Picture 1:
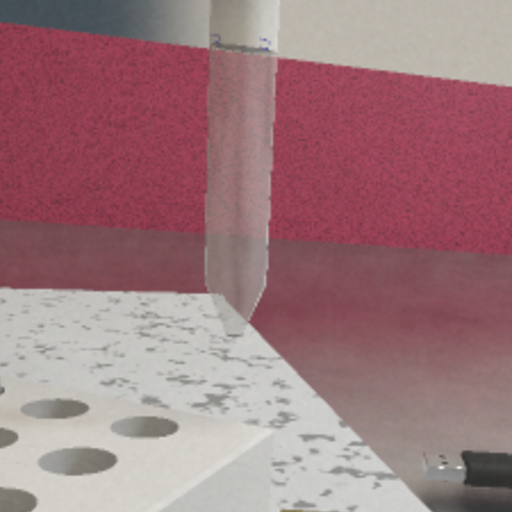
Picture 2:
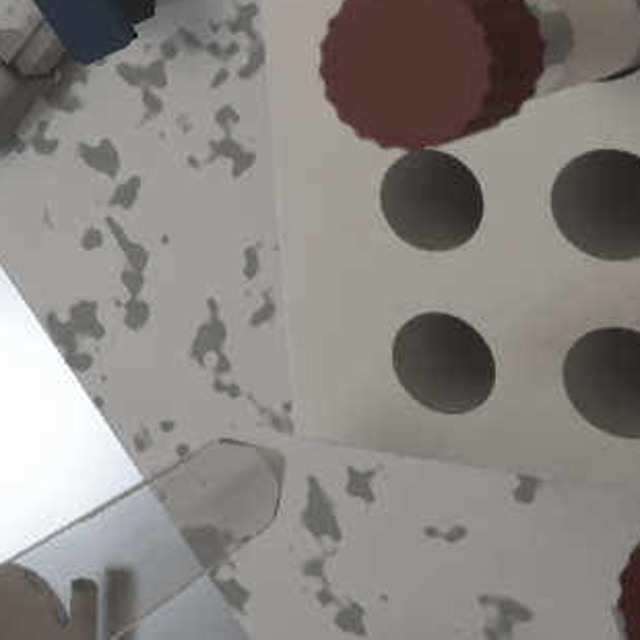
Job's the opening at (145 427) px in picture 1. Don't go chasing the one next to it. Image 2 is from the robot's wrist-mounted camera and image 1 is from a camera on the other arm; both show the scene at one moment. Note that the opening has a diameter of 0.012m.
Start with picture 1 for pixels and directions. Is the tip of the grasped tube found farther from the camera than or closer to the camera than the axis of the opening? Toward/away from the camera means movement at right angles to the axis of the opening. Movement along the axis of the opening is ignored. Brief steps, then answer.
Picture 1: leading end at (233, 335), opening at (145, 427)
Picture 2: leading end at (275, 459), opening at (442, 363)
Let g be the gap along the axis, d the offset away from picture 1's camera, and s the offset to the right in picture 1
s ≈ 15.3 mm
In picture 1 it looks 16.3 mm out along the axis: 0.94 g + 0.33 d - 0.02 s = 16.3
In picture 2 it looks -1.3 mm across the axis (down is positive): 0.99 d - 0.13 s = -1.3
Solving: g = 17.4 mm, d = 0.7 mm
Final answer: Farther

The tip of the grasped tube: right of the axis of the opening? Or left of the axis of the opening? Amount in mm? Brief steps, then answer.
Leading end at (233, 335), opening at (145, 427)
Gap along the axis ≈ 17.4 mm
Pushed straight in, it lands at (230, 427)
Its miss has a component of 85.6 px right
Scale that way ≈ 5.61 px/mm
Offset = 85.6 / 5.61 = 15.3 mm
Final answer: Right, 15.3 mm
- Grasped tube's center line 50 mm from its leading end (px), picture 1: (244, 25)
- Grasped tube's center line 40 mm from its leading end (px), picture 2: (68, 594)
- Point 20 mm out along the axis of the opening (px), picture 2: (371, 411)
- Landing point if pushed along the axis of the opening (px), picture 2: (341, 416)
